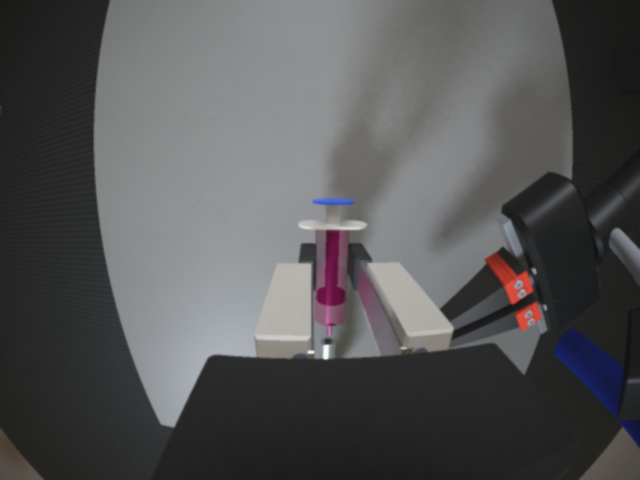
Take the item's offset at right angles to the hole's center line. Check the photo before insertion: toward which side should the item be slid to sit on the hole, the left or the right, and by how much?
The left, 1.1 mm
